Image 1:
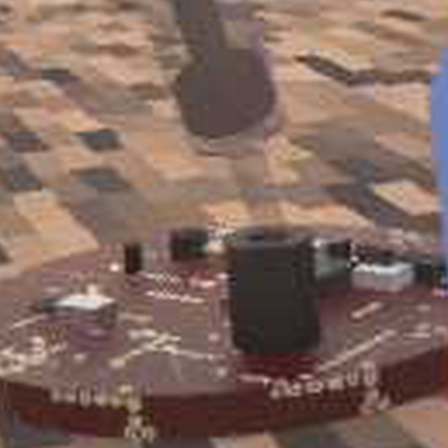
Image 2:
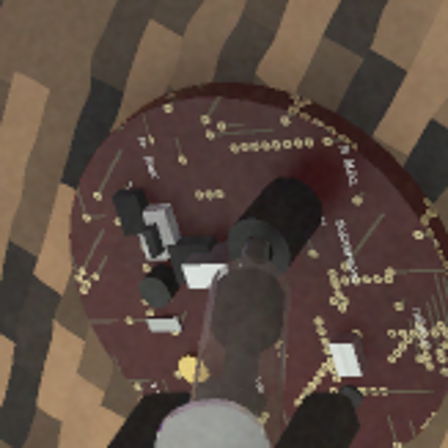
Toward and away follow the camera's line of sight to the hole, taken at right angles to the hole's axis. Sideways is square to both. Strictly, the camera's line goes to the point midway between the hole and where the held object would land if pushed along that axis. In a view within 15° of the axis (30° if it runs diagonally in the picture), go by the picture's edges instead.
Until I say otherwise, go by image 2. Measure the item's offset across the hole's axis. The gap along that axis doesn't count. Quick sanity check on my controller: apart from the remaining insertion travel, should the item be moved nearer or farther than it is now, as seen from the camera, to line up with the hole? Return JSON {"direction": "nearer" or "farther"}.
{"direction": "farther"}

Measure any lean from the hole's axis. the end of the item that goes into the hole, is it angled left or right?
left

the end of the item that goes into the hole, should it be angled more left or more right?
right

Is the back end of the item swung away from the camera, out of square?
No

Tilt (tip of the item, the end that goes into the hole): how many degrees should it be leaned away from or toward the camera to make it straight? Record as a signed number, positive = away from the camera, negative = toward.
-17°
